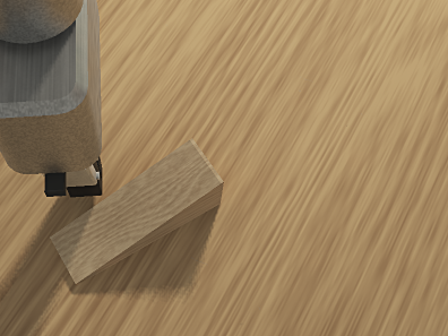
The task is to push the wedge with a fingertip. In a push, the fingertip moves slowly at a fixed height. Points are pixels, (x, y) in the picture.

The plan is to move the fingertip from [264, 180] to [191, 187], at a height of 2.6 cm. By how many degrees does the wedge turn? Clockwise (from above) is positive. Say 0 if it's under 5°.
0
